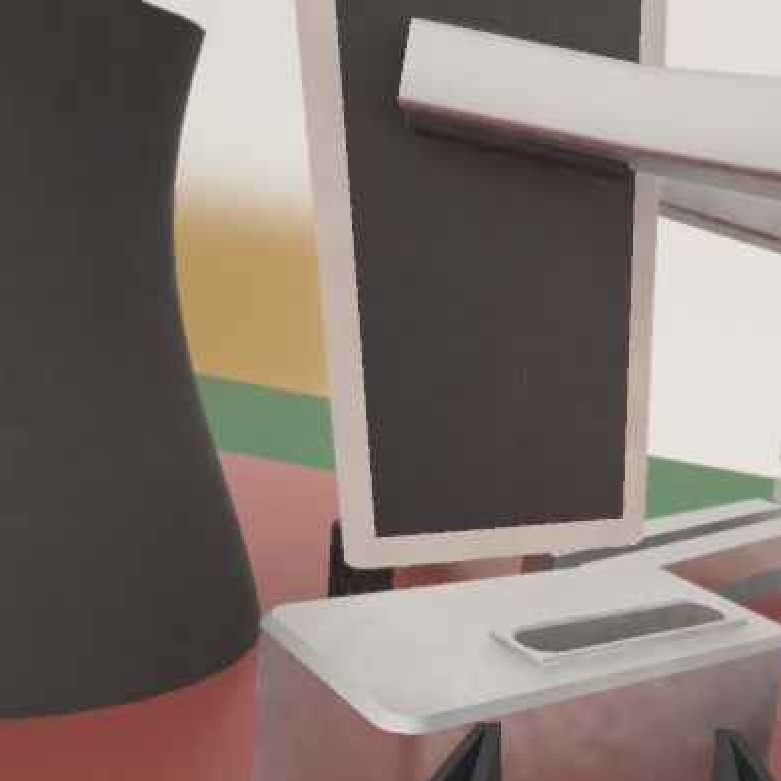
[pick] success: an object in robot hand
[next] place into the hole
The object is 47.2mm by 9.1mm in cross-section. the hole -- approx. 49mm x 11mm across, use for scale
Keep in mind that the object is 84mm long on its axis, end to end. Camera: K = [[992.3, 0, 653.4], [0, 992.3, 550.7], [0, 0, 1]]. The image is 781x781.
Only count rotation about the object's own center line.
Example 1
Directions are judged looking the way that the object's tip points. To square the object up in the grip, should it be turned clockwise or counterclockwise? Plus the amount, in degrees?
clockwise, 21.7°
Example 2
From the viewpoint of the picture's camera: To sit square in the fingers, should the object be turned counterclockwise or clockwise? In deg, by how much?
clockwise, 21.7°
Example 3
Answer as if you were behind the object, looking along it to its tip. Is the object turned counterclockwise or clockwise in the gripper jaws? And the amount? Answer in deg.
counterclockwise, 21.7°
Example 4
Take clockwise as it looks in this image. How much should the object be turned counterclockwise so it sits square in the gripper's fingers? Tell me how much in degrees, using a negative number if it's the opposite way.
-21.7
